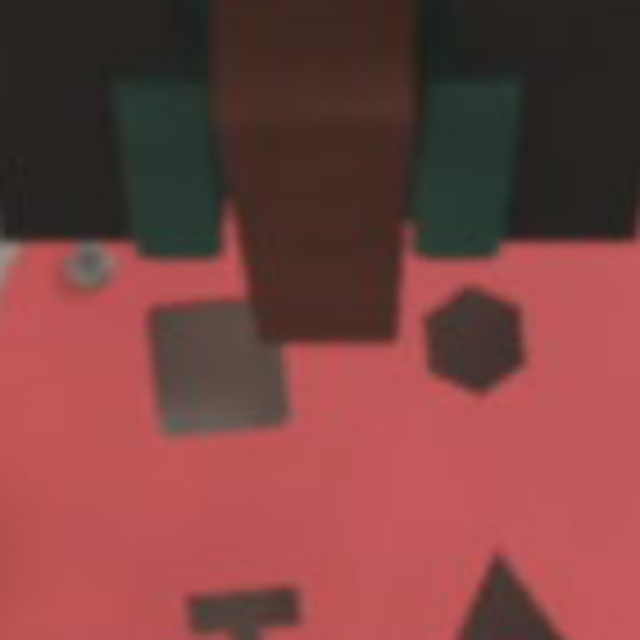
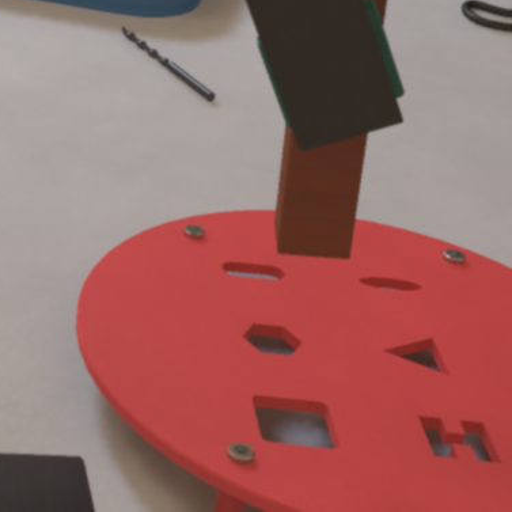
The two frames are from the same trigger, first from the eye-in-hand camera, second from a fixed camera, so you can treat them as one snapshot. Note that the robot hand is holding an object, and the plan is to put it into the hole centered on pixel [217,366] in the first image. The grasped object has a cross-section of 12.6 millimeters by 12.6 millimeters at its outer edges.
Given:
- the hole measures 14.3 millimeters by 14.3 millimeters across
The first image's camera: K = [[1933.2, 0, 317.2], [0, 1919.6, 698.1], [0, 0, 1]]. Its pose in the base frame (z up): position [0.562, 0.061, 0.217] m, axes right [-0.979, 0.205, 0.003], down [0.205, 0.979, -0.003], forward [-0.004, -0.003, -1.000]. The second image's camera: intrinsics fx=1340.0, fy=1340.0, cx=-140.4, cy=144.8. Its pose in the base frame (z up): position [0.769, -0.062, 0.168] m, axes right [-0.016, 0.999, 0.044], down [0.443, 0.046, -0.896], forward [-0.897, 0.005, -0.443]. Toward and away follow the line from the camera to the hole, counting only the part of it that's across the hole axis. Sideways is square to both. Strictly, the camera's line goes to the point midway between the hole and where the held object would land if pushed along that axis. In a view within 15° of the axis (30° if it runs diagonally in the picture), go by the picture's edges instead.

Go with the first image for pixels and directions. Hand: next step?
Swing the object's top 4.6° toward the bottom of the picture, pivoting on its tip. Turn it 5.9° anticlockwise, as seen from its top. Move the object 0.0113 m to the left and 0.0024 m toward the bottom of the picture. Then push it straight in.
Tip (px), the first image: [327, 274]
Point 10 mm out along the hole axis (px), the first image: [212, 348]
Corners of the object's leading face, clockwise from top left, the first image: [256, 206], [398, 205], [398, 344], [255, 344]
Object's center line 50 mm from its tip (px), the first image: [314, 34]
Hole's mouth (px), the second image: [294, 421]
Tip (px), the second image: [311, 239]
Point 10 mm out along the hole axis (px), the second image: [305, 377]
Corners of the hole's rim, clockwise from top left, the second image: [250, 394], [326, 402], [341, 449], [261, 441]
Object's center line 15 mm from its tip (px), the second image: [320, 167]
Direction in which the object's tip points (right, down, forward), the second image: [0.04, 0.89, 0.45]
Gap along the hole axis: 0.0329 m
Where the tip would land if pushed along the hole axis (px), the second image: [278, 384]
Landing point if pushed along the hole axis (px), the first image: [324, 344]

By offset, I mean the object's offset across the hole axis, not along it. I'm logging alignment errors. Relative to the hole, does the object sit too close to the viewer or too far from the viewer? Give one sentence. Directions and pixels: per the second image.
It sits too far from the viewer.

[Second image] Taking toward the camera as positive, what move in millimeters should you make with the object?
10.7 mm

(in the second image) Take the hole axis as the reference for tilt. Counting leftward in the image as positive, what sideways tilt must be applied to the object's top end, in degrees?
-4.3°
